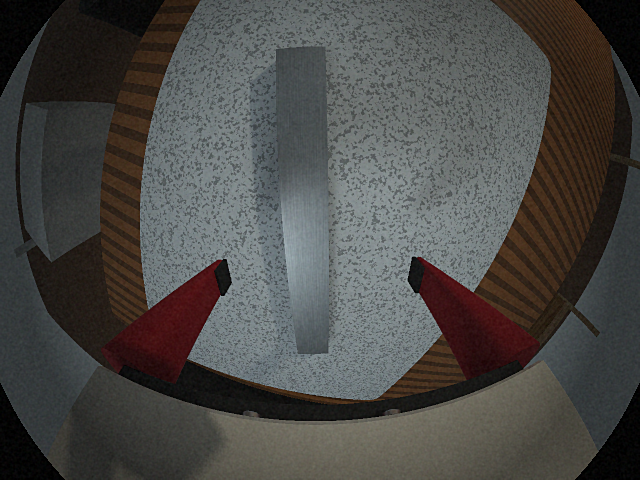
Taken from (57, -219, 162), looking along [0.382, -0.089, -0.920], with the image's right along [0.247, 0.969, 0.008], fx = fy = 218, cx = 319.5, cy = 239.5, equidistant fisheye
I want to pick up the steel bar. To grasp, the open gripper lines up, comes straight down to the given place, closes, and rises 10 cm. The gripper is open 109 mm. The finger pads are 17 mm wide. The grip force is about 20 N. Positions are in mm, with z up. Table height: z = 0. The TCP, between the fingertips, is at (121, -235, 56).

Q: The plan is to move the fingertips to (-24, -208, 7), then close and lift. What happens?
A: It swings in the fingers, since they grip too far from its center of mass.
